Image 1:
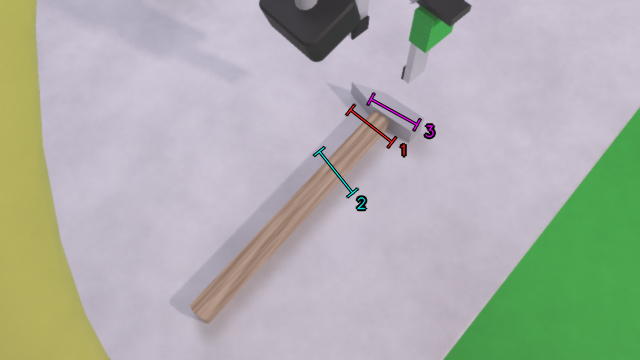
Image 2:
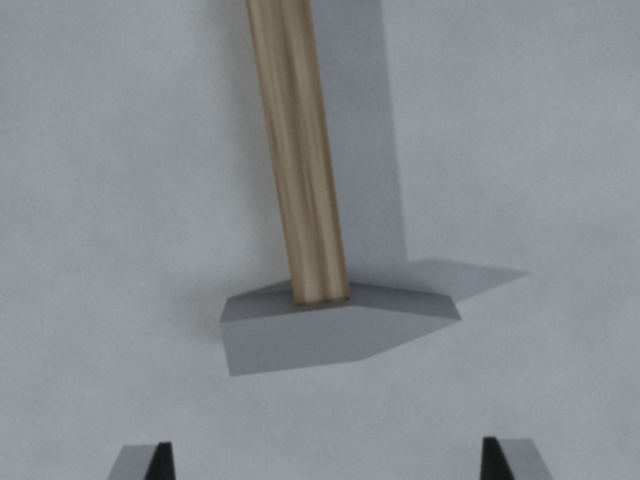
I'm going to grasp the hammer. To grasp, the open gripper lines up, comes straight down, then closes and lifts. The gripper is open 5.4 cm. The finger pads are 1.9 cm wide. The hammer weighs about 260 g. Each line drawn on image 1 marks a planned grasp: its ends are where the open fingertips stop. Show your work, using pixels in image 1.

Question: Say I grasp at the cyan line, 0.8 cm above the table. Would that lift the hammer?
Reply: Open fingertips: (319, 151) and (352, 192)
Way in: clear.
The fingers overlap it by 0.8 cm from their tips.
Width at the pads: 2.4 cm
Once gripped, the pads press on it head-on.
Weight: about 260 g
Center of mass: (374, 128), 6.0 cm horizontally from the middle of where it's gripped
The pads can hold that.
Answer: Yes.
